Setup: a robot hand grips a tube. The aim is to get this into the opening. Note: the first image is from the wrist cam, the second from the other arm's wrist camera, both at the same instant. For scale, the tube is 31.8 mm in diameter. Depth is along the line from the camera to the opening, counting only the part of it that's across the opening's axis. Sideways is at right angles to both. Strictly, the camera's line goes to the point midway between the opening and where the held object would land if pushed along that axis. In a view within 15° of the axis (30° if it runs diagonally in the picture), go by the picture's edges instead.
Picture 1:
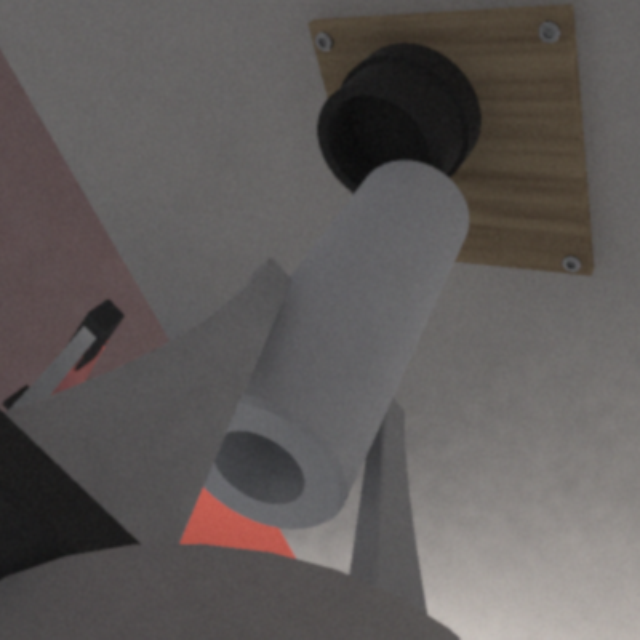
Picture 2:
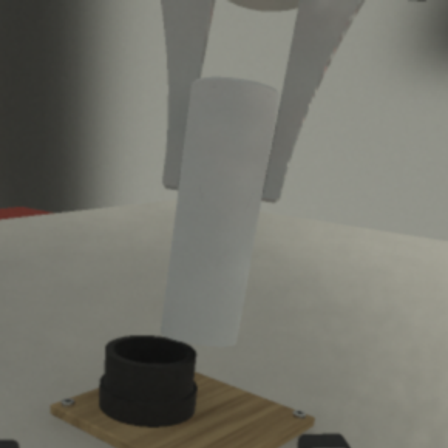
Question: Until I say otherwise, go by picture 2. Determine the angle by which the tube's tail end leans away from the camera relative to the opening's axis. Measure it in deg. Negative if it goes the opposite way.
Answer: 8

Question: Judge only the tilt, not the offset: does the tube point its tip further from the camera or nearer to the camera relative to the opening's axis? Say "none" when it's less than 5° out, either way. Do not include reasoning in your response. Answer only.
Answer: nearer

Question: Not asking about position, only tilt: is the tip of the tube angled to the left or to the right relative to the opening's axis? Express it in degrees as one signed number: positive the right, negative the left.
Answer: -3

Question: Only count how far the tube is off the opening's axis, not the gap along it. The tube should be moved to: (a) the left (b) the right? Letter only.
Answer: a

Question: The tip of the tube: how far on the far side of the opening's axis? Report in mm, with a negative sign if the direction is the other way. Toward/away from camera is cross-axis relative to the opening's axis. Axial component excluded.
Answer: -0.8
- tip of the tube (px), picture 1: x=412, y=213
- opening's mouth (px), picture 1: x=377, y=148
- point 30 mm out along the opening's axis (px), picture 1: x=322, y=204
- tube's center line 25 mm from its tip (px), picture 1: x=382, y=262
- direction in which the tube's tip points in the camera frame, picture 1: [0.28, -0.47, 0.84]
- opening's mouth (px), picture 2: x=151, y=350
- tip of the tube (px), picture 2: x=198, y=337
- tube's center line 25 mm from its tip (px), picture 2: x=207, y=275
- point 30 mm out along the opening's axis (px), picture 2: x=156, y=278
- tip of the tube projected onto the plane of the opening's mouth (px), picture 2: x=196, y=354
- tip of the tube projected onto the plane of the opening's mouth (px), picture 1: x=423, y=199
